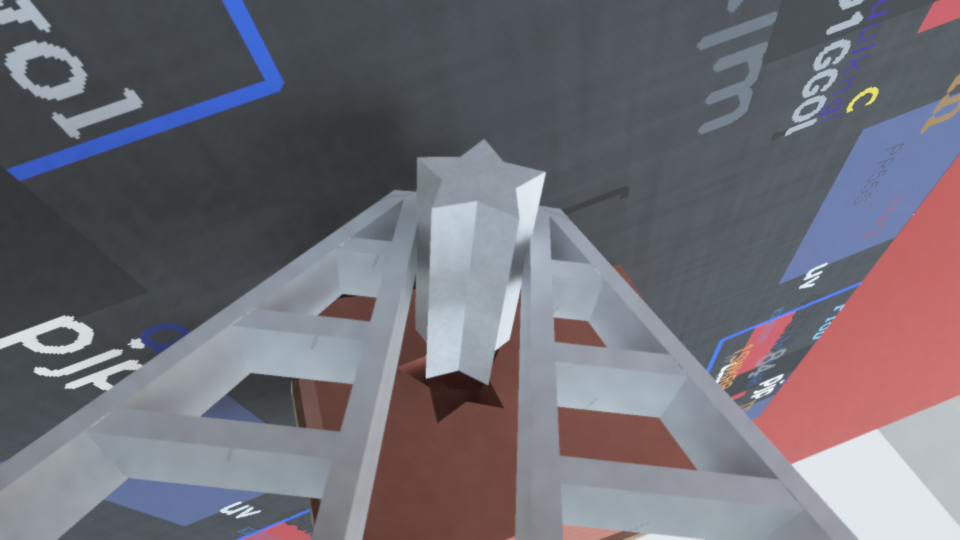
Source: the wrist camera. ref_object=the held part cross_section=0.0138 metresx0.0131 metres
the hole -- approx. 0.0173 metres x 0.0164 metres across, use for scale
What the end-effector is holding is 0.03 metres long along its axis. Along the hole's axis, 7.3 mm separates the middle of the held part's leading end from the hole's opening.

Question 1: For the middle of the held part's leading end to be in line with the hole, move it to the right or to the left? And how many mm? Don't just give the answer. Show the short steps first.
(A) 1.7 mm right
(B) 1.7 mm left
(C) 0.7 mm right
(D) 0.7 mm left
Tip at [461, 346], hole at [455, 373]
Gap along the axis ≈ 7.3 mm
Pushed straight in, it lands at [450, 373]
Its miss has a component of 4.4 px to the left
Scale that way ≈ 6.54 px/mm
Offset = 4.4 / 6.54 = 0.7 mm
So: C

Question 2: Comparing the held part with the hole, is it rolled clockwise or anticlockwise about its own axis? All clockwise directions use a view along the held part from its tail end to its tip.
Clockwise

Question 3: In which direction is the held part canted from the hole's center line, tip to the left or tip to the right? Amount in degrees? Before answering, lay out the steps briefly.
Tip at [461, 346]
20 mm back along its center line: [472, 245]
If it were straight, that would be at [497, 249]
The difference has a component of 25.0 px to the left
At about 8.55 px/mm, that's 25.0 / 8.55 = 2.9 mm
Its tail end leans asin(2.9 / 20) = 8° that way, so its tip points to the right
So: 8° right

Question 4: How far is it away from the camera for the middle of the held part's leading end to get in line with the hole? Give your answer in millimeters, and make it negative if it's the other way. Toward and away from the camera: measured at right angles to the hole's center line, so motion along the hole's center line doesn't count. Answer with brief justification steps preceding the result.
Tip at [461, 346], hole at [455, 373]
Gap along the axis ≈ 7.3 mm
Pushed straight in, it lands at [450, 373]
Its miss has a component of 2.6 px nearer to the camera
Scale that way ≈ 5.49 px/mm
Offset = 2.6 / 5.49 = 0.5 mm
So: +0.5
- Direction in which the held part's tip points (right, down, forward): [-0.09, 0.69, 0.72]
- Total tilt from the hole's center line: 9°
